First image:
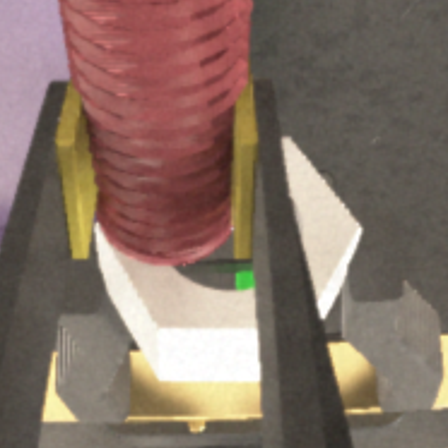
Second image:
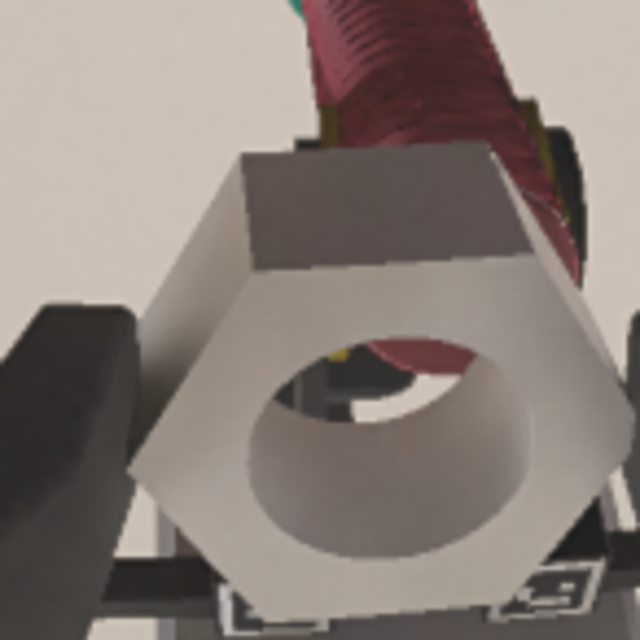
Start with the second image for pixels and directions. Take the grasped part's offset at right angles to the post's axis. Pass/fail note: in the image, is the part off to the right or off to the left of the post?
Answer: Off to the left
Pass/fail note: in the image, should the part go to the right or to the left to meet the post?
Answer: To the right
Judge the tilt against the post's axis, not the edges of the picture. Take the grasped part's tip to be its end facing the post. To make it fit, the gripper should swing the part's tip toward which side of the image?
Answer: Right
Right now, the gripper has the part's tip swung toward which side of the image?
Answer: Left
